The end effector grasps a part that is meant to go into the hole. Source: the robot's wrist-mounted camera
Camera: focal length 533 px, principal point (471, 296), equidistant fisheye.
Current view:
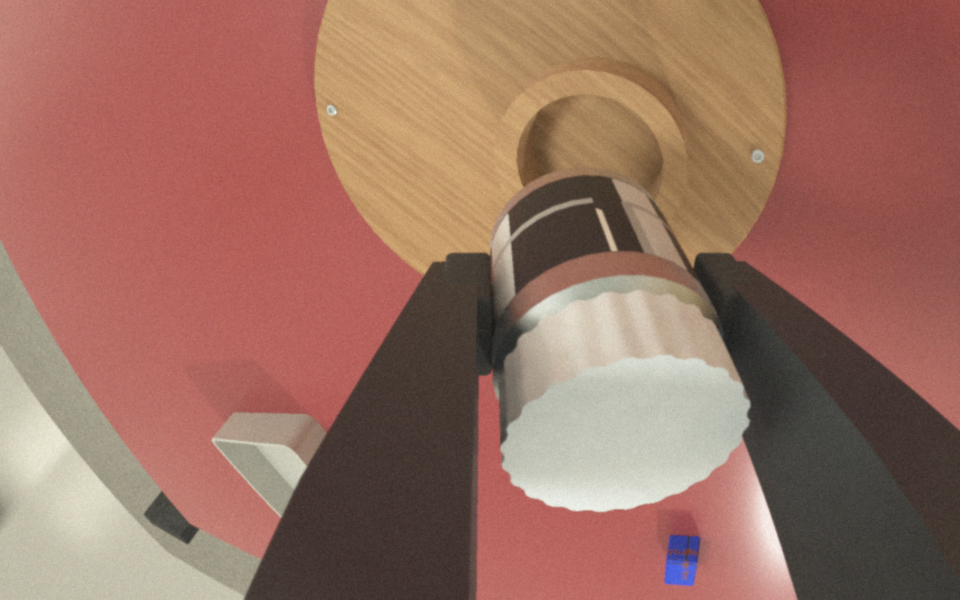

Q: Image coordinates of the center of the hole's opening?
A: (588, 166)

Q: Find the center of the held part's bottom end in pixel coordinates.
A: (577, 244)

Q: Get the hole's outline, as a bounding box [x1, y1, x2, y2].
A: [516, 94, 663, 232]

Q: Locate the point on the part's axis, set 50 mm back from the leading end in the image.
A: (628, 444)

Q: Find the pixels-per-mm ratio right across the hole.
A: 3.8

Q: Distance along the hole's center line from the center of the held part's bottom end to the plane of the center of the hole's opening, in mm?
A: 38.4 mm

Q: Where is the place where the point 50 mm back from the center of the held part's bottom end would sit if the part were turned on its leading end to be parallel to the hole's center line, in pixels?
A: (507, 430)

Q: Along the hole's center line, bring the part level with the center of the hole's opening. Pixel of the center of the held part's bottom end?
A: (602, 173)

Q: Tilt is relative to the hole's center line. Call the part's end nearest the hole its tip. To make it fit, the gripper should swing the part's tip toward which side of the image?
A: Right

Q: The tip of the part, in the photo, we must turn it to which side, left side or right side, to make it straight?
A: right

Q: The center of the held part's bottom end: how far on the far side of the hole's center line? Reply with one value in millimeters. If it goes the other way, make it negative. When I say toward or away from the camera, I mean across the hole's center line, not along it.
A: 0.2
